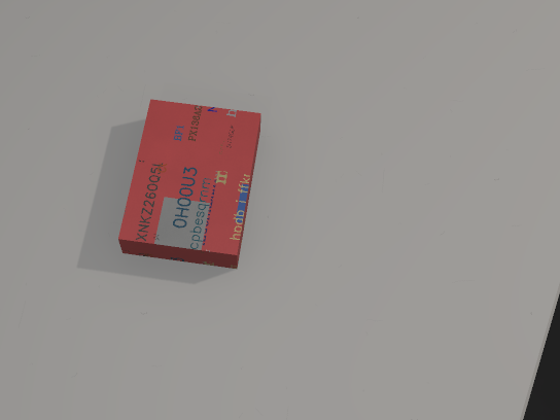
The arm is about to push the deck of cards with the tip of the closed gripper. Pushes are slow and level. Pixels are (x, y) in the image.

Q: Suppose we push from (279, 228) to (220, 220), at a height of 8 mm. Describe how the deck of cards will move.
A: It slides, and turns clockwise by about 10° (seen from above).
